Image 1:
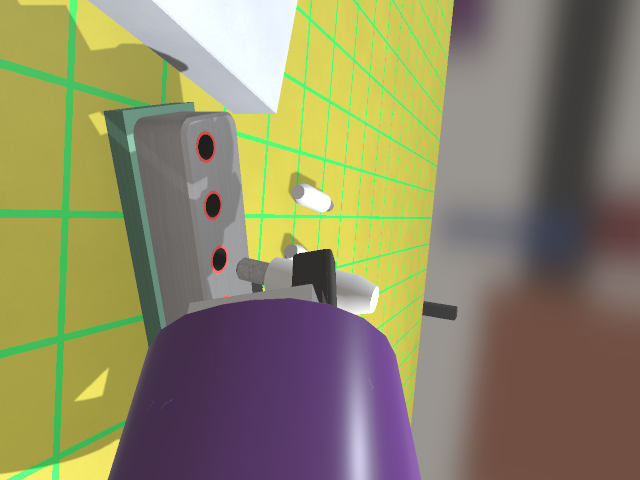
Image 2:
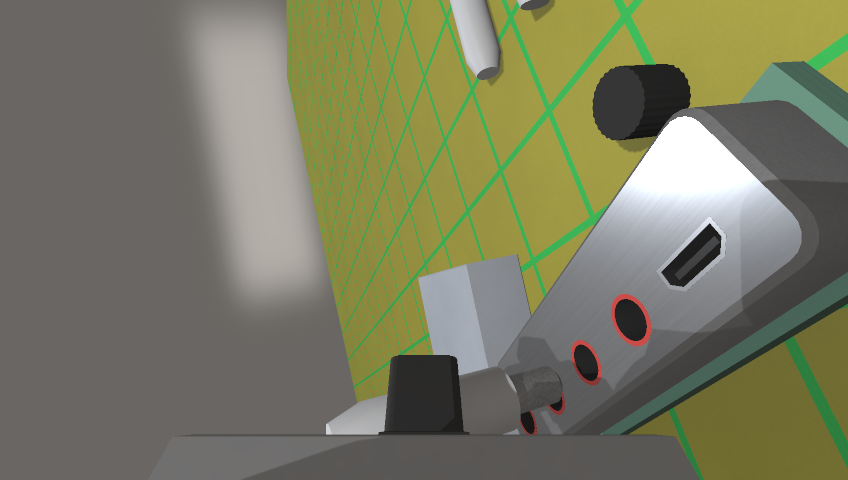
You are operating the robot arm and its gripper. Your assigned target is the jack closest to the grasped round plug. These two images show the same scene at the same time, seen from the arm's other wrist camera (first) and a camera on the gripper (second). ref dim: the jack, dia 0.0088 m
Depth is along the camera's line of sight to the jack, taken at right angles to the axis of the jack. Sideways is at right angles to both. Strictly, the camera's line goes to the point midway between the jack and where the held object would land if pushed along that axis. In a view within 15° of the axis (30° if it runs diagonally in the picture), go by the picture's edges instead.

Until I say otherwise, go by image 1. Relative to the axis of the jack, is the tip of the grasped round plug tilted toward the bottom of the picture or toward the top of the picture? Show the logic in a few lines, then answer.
Tip at [240, 267]
50 mm back along its center line: [370, 298]
If it were straight, that would be at [371, 287]
The difference has a component of 10.9 px toward the bottom of the picture
At about 3.09 px/mm, that's 10.9 / 3.09 = 3.5 mm
Its rear end leans asin(3.5 / 50) = 4° that way, so its tip points toward the top of the picture
So: up
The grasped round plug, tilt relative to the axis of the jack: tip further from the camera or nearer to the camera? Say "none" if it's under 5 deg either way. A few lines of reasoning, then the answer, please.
If it were straight, the grasped round plug would be seen about 58° from end-on
It's seen about 59° from end-on
Its rear end leans 59 - 58 = 1° further from the camera, so its tip points nearer to the camera
So: none
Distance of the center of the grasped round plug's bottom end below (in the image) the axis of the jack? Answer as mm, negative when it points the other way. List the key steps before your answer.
Tip at [240, 267], jack at [219, 259]
Gap along the axis ≈ 10.9 mm
Pushed straight in, it lands at [215, 264]
Its miss has a component of 5.2 px toward the bottom of the picture
Scale that way ≈ 2.66 px/mm
Offset = 5.2 / 2.66 = 2.0 mm
So: +2.0
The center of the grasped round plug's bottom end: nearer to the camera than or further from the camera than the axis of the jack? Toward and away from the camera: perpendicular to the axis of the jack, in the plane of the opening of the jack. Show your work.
Image 1: tip at [240, 267], jack at [219, 259]
Image 2: tip at [554, 382], jack at [585, 362]
Let g be the gap along the axis, d the offset away from image 1's camera, and s the offset downward in image 1
s ≈ 2.0 mm
In image 1 it looks 7.9 mm out along the axis: 0.82 g + 0.57 d = 7.9
In image 2 it looks 2.2 mm across the axis (down is positive): -0.98 d + 0.2 s = 2.2
Solving: g = 10.9 mm, d = -1.8 mm
So: nearer
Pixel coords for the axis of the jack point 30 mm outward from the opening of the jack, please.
[289, 269]
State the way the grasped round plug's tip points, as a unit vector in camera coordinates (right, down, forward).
[-0.91, -0.18, 0.37]
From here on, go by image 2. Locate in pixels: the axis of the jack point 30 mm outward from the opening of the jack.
[474, 396]
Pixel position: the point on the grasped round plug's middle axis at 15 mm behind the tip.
[498, 399]
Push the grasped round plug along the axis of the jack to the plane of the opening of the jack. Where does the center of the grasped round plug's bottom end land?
[593, 370]
